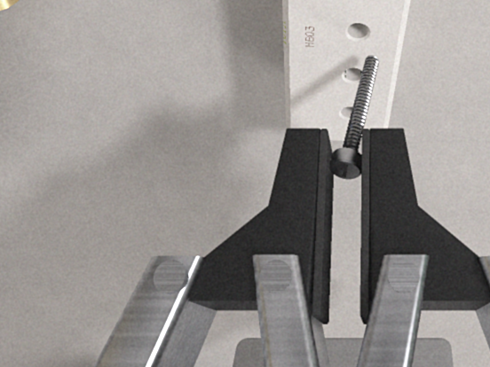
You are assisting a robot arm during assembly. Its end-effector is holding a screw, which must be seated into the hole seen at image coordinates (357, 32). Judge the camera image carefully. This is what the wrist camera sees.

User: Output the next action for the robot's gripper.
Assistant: Swing the screw's back end 10° to the right, pivoting on its tip. Move the screw 2.9 mm to the left and 3.8 mm toward the viewer. Then guide it straight in.
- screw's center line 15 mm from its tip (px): (358, 115)
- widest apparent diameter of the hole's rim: 21 px
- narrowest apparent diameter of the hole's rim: 15 px
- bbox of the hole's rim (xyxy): [347, 24, 368, 39]
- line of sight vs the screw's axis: 45°

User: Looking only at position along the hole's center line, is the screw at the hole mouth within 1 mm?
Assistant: no
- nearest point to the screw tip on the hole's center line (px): (357, 46)
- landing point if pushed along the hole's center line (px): (372, 45)
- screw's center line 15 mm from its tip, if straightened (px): (373, 117)
